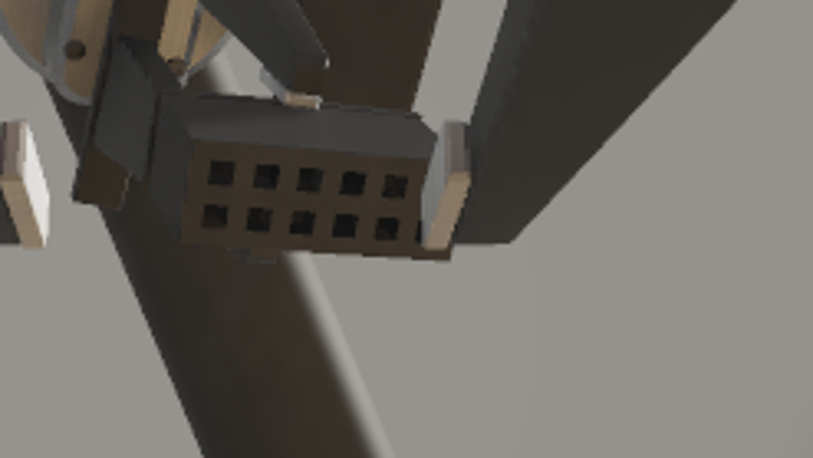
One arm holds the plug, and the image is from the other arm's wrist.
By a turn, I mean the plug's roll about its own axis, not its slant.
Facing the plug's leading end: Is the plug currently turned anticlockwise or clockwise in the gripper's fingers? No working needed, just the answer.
Anticlockwise
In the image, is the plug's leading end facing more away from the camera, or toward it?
Toward
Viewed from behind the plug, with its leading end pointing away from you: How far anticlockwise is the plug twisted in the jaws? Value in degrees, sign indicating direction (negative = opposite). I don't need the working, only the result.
-5
